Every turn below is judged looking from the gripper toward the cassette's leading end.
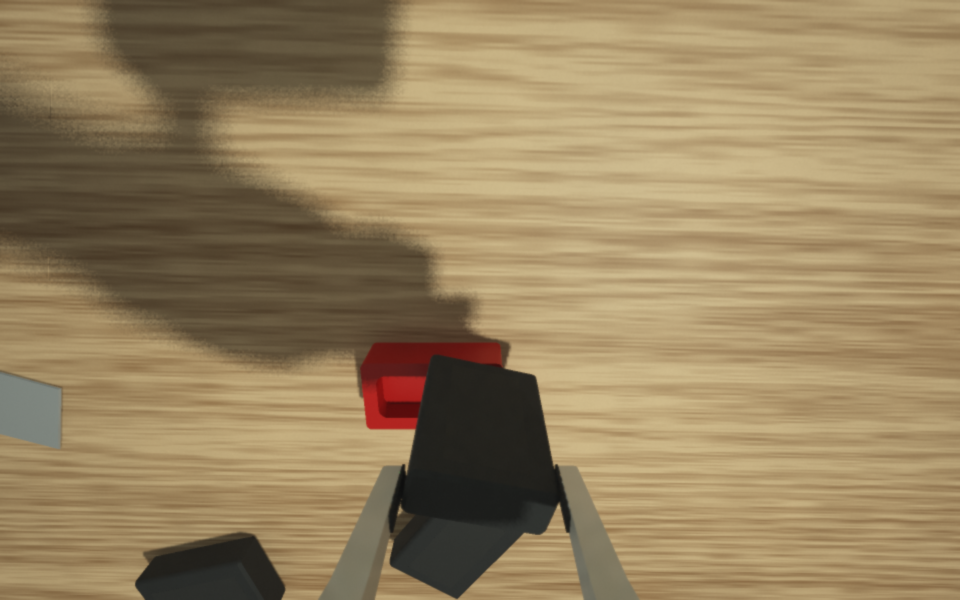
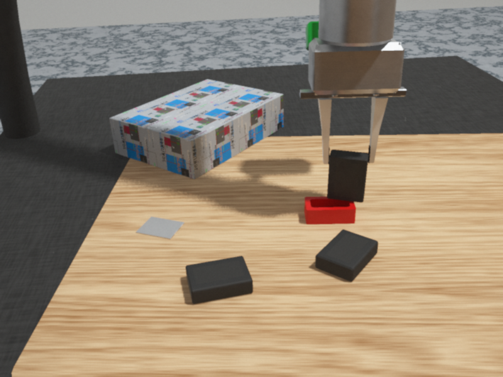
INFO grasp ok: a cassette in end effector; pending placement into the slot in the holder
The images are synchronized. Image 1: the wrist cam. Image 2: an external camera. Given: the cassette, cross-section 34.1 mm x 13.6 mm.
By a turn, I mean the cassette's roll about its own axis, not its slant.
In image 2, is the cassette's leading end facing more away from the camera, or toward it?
away
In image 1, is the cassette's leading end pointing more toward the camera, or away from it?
away
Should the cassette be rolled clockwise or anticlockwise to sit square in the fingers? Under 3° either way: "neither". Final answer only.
anticlockwise
